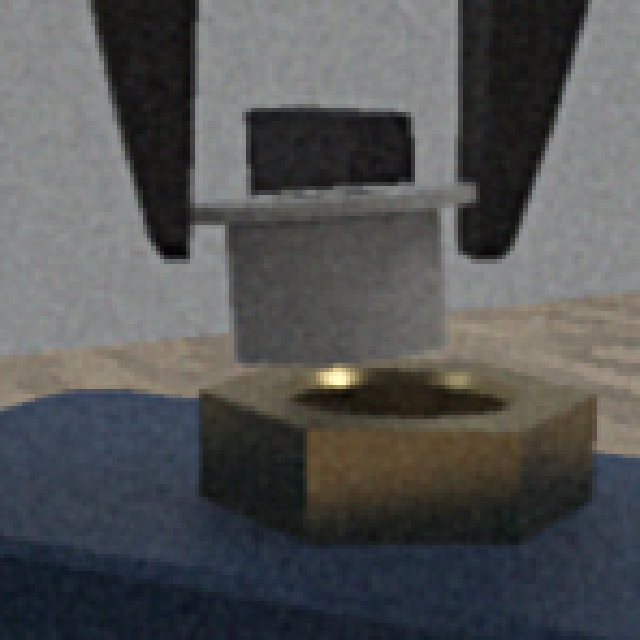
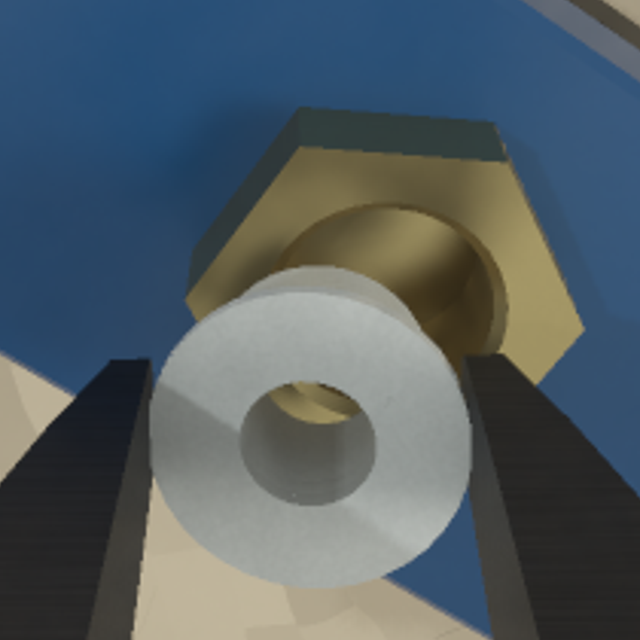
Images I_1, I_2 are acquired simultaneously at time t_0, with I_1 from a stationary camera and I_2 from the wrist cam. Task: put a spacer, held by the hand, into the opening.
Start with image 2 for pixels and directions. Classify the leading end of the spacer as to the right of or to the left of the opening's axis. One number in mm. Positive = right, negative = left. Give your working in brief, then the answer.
Leading end at (320, 367), opening at (384, 314)
Gap along the axis ≈ 6.1 mm
Pushed straight in, it lands at (320, 342)
Its miss has a component of 66.9 px left
Scale that way ≈ 7.82 px/mm
Offset = 66.9 / 7.82 = 8.6 mm
Answer: -8.6

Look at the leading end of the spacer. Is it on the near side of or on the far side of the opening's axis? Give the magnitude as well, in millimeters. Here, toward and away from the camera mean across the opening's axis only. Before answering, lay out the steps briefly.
Image 2: leading end at (320, 367), opening at (384, 314)
Image 1: leading end at (342, 351), opening at (400, 392)
Let g be the gap along the axis, d the offset away from image 2's camera, and s the offset to the right in image 2
s ≈ -8.6 mm
In image 2 it looks 5.6 mm out along the axis: 0.48 g + 0.87 d + 0.04 s = 5.6
In image 1 it looks 4.9 mm out along the axis: 0.98 g - 0.2 d + 0.05 s = 4.9
Solving: g = 6.1 mm, d = 3.4 mm
Answer: 3.4 mm to the far side

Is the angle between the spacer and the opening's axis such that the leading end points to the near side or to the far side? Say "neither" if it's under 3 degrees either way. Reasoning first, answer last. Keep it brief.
If it were straight, the spacer would be seen about 31° from end-on
It's seen about 26° from end-on
Its rear end leans 31 - 26 = 5° to the near side, so its leading end points to the far side
Answer: far side
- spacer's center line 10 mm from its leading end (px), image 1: (336, 272)
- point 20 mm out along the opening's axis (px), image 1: (404, 237)
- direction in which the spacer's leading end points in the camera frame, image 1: [0.07, 1.00, 0.03]
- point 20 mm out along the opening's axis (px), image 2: (395, 399)
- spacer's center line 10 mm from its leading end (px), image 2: (314, 404)
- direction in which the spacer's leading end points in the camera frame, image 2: [0.10, -0.26, 0.96]
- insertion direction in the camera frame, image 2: [0.01, -0.34, 0.94]
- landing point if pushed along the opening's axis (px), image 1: (340, 399)

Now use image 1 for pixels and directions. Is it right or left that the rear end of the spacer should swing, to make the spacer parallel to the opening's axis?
right

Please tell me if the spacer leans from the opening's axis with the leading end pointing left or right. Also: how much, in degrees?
6 degrees right
